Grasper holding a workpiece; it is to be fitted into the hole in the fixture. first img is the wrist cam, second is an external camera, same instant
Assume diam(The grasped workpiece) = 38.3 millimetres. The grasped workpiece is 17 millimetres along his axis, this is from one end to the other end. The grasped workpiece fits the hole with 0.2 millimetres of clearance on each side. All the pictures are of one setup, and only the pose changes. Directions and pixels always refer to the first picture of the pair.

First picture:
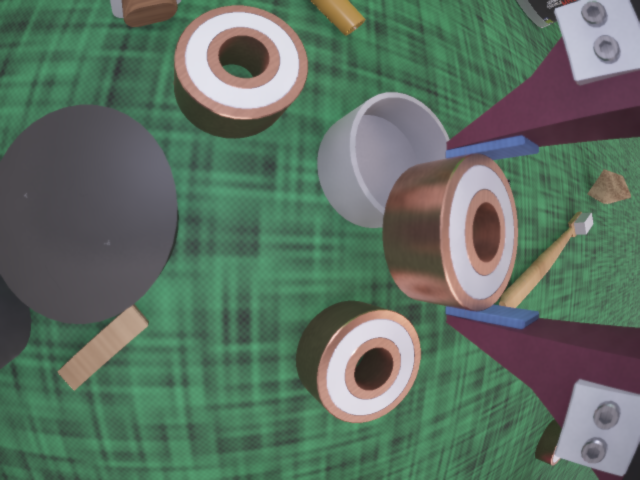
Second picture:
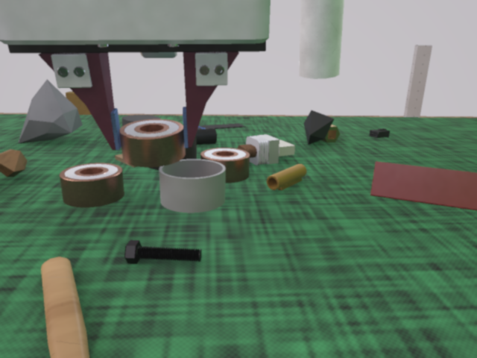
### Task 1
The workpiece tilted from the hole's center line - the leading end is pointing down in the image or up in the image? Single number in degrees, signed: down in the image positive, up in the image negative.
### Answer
-3
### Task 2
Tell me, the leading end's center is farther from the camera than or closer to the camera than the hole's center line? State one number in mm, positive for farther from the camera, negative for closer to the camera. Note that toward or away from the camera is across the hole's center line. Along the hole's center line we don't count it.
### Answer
-5.0
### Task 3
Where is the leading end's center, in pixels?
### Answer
[432, 232]
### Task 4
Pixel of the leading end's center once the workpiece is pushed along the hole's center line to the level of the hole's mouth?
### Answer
[412, 233]
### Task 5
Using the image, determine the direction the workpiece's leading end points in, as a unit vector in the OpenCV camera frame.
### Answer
[-0.53, 0.00, 0.85]
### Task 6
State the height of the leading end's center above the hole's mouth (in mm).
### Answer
8.9 mm

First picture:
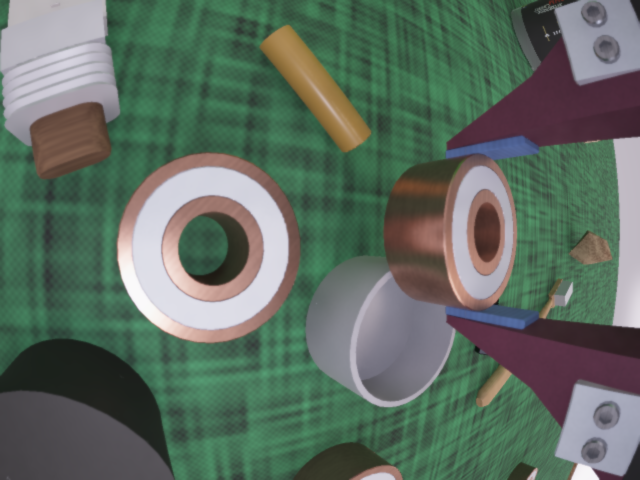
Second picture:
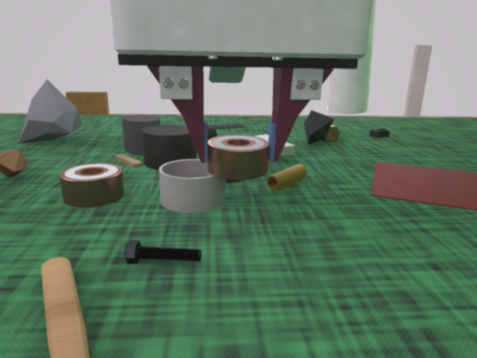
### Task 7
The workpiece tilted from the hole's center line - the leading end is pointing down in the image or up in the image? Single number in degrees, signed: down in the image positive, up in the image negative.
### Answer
0
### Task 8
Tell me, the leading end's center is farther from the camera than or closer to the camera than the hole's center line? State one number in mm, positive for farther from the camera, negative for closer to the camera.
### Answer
0.3
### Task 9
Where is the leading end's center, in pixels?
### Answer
[432, 232]
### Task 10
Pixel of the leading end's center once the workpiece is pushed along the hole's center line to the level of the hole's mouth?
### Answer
[430, 232]
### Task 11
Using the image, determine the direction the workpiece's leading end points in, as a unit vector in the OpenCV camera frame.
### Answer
[-0.55, 0.00, 0.84]
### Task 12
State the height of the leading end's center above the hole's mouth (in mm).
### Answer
0.8 mm
